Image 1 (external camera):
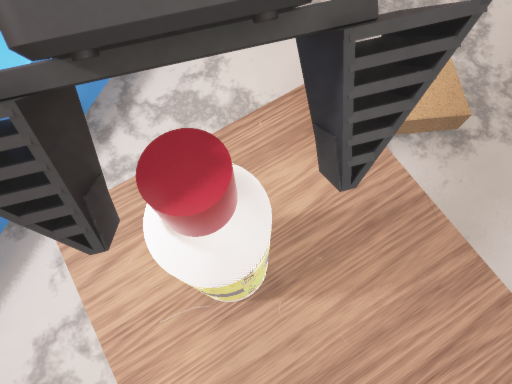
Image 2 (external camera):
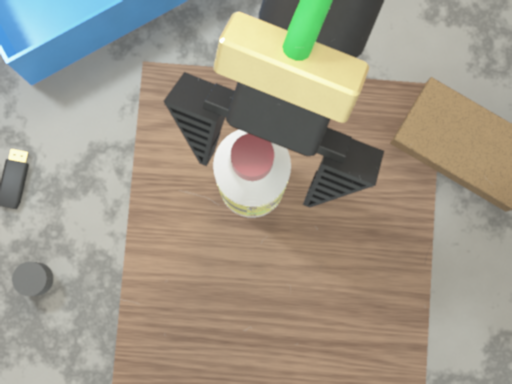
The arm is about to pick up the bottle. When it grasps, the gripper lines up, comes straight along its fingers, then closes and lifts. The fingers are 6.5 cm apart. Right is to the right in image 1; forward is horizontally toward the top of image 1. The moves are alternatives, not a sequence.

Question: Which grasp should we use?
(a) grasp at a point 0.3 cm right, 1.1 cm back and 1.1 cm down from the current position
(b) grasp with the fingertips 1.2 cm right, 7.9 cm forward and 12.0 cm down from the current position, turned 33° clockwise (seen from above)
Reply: (a)
